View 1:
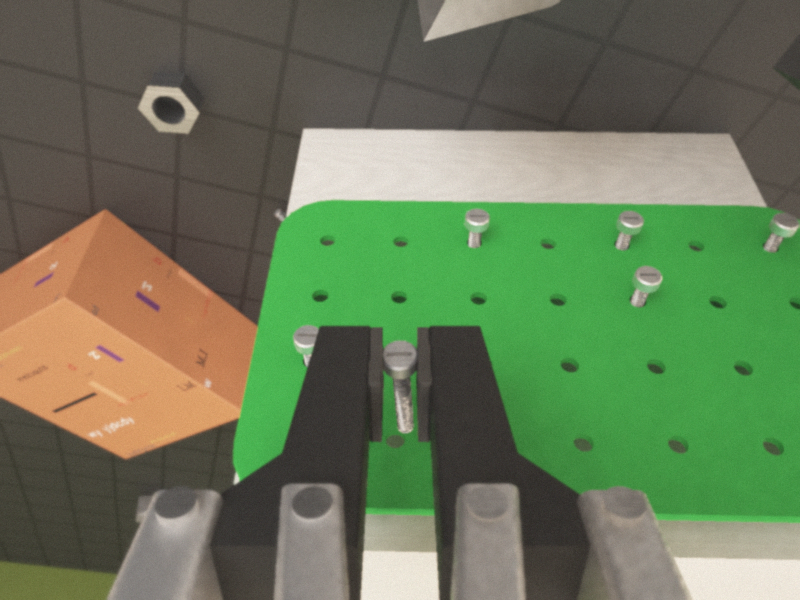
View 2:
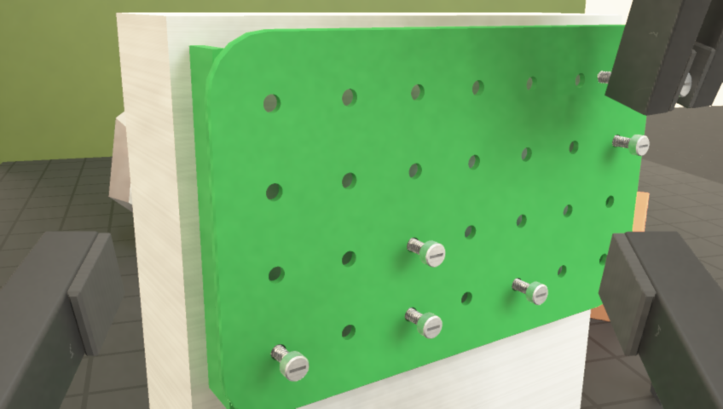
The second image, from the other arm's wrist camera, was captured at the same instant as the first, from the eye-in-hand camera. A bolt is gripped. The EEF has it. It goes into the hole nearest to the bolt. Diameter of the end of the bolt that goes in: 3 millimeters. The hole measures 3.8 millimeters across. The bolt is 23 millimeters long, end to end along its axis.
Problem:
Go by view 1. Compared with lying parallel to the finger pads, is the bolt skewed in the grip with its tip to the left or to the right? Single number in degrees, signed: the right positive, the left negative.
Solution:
3

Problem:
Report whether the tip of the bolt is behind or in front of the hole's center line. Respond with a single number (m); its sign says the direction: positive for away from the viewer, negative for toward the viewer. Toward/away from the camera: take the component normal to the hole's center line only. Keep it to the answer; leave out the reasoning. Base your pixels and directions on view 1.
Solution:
-0.0017

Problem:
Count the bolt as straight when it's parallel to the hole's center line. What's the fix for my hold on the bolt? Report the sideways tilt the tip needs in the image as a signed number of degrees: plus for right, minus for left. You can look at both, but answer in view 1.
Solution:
-3°

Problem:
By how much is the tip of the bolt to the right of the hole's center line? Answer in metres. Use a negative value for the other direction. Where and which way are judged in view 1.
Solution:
0.0019

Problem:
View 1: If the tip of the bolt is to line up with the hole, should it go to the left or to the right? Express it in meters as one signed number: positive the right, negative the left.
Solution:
-0.0019
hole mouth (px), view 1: (395, 439)
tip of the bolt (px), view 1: (405, 426)
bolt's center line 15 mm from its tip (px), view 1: (401, 381)
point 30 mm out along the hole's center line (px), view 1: (394, 346)
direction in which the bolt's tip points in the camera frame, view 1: [0.05, 0.64, 0.77]
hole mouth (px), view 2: (580, 80)
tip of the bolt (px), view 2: (600, 77)
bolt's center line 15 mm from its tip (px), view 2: (654, 81)
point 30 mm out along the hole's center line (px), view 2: (684, 92)
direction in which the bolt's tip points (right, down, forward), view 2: [-0.59, -0.22, 0.78]
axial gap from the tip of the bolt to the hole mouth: 0.0079 m
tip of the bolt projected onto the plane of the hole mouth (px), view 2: (575, 74)
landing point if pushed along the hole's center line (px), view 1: (405, 447)

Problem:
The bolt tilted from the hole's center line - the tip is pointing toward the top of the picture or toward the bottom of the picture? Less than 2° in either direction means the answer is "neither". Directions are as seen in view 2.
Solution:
neither

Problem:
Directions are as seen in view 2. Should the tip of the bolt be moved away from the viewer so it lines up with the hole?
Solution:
yes

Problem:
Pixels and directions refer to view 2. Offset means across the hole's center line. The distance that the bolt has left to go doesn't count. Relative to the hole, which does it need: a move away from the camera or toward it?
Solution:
away

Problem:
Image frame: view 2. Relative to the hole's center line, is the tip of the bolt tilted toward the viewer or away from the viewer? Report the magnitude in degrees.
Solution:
3° toward

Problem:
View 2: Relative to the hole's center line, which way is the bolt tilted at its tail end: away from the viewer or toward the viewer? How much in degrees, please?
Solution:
3° away
